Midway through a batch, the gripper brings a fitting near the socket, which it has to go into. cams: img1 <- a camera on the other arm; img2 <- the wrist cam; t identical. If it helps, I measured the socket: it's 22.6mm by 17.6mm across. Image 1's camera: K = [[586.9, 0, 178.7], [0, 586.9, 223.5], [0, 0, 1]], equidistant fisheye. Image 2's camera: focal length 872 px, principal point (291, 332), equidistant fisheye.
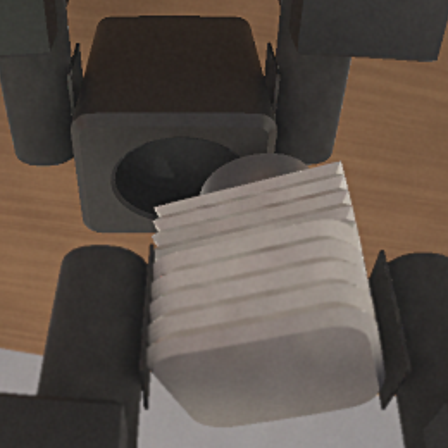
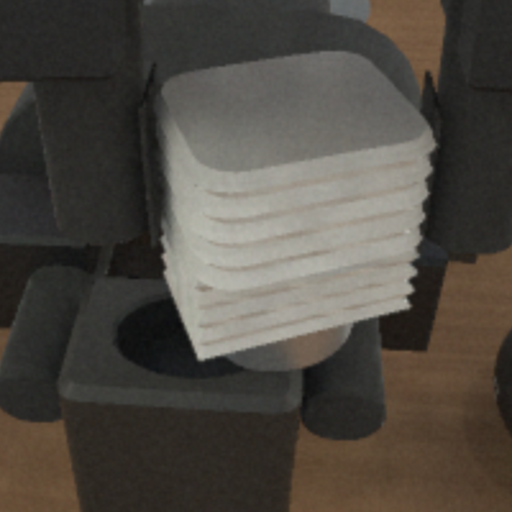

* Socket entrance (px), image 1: (181, 182)
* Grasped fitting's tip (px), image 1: (257, 186)
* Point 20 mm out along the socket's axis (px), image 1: (182, 270)
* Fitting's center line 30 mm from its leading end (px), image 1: (269, 337)
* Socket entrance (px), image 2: (193, 331)
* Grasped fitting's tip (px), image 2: (284, 333)
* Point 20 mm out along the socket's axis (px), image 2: (193, 215)
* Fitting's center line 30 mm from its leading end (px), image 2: (289, 157)
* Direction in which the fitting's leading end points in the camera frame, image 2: [-0.03, 0.71, 0.71]
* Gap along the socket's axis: 0.7 mm
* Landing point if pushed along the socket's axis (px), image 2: (284, 337)
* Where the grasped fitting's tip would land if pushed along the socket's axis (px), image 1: (256, 183)
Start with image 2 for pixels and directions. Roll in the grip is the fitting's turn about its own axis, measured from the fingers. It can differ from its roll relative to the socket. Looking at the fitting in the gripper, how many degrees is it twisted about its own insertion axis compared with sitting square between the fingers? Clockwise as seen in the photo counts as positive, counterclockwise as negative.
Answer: -21°
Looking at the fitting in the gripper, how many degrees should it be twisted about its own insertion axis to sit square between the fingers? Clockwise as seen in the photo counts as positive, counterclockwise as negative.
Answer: 21°
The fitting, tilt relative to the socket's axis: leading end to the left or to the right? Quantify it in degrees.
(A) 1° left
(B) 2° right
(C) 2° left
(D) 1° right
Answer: B
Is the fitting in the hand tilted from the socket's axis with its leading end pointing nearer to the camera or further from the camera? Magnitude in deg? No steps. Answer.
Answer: Further, 3°
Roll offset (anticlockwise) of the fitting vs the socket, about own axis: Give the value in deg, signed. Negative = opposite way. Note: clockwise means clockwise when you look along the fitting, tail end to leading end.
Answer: 22
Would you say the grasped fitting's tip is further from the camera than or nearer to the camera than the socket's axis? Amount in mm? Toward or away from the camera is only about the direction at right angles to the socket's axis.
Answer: Nearer, 0.5 mm
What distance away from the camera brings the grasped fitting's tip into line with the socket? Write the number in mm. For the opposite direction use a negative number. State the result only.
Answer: 0.5
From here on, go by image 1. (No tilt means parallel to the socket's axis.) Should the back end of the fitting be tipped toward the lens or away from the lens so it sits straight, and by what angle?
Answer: Toward the lens, 3°
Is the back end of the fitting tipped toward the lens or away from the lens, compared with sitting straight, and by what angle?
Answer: Away from the lens, 3°
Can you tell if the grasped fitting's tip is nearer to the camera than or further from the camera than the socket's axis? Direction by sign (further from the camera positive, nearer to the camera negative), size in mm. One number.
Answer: 1.7
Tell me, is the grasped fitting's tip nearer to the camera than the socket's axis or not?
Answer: No
